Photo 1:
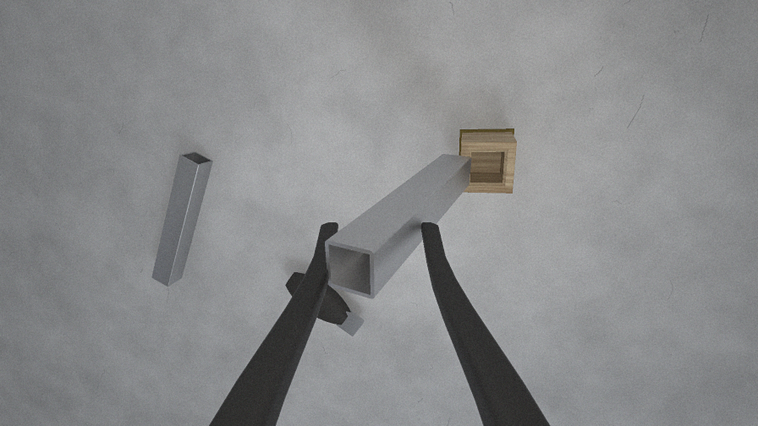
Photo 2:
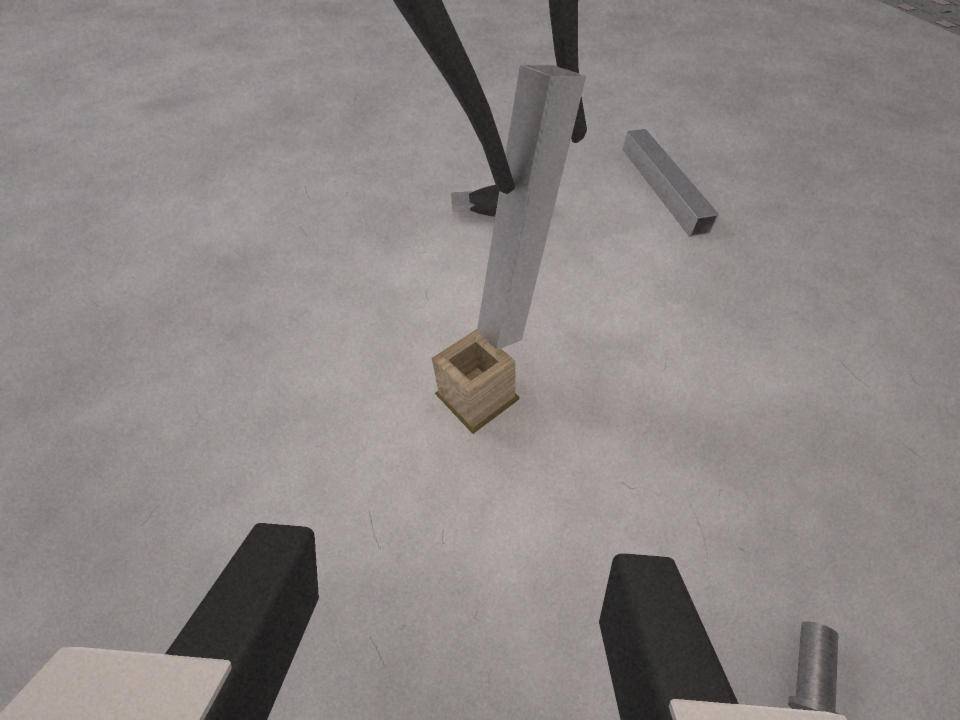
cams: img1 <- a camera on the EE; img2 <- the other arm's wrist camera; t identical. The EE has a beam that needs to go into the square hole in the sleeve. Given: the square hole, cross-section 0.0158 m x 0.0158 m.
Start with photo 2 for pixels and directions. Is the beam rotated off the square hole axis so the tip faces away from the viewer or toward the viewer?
Toward
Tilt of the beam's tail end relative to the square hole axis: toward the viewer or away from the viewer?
Away
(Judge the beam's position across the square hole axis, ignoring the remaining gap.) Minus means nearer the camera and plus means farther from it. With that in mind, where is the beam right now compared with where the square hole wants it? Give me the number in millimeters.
+9 mm
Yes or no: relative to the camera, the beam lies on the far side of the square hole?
Yes
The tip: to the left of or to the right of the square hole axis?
Right
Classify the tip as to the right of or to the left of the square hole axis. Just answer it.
Right
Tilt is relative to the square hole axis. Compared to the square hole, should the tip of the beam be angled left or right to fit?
Right.
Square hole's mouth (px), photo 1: (487, 168)
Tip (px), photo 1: (455, 170)
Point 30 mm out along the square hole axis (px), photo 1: (489, 187)
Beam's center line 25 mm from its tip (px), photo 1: (439, 185)
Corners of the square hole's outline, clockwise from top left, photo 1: (471, 152), (505, 152), (502, 183), (470, 183)
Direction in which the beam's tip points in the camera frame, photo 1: [0.45, -0.37, 0.82]
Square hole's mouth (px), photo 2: (473, 358)
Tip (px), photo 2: (499, 335)
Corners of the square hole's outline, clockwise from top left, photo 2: (447, 357), (475, 339), (498, 359), (470, 379)
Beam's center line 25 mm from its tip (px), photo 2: (509, 287)
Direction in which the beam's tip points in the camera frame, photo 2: [-0.13, 0.75, 0.65]
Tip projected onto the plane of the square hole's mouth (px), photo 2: (499, 341)
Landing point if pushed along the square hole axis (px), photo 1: (455, 168)
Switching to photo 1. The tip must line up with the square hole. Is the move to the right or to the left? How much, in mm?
Right, 15 mm
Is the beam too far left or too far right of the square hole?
left
